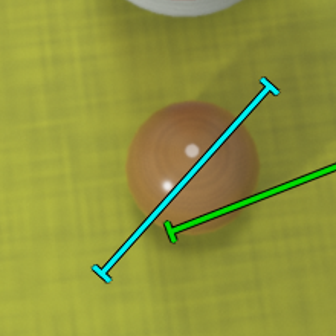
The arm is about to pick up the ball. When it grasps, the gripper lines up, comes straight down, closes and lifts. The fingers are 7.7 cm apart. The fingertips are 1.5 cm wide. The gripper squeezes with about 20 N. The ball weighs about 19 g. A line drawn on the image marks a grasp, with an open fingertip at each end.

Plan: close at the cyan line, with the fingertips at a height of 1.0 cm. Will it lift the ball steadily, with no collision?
Yes
